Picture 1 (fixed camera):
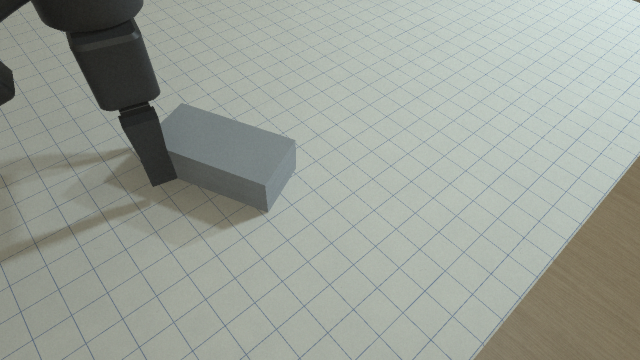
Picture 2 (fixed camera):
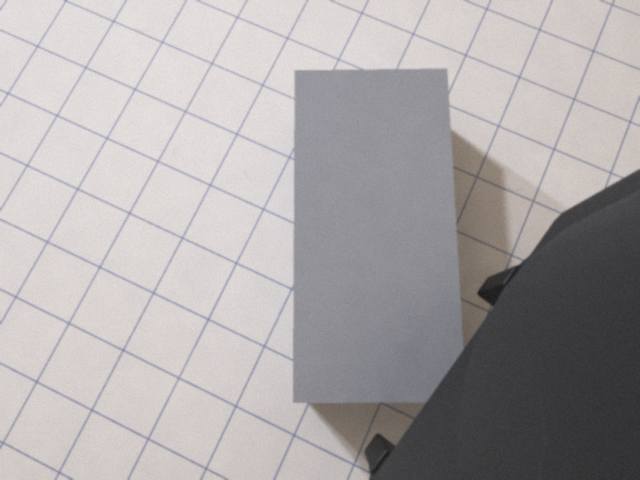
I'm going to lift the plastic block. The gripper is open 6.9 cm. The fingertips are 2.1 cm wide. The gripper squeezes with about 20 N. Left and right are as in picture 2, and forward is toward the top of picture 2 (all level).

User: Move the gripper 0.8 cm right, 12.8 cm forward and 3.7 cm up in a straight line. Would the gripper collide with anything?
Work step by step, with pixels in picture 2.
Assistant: Path of the gripper's tip: (451, 379) to (479, 41)
Height above the table: 2.7 cm to 6.5 cm
After 1.5 cm, a finger hits the plastic block at (383, 401).
Answer: Yes
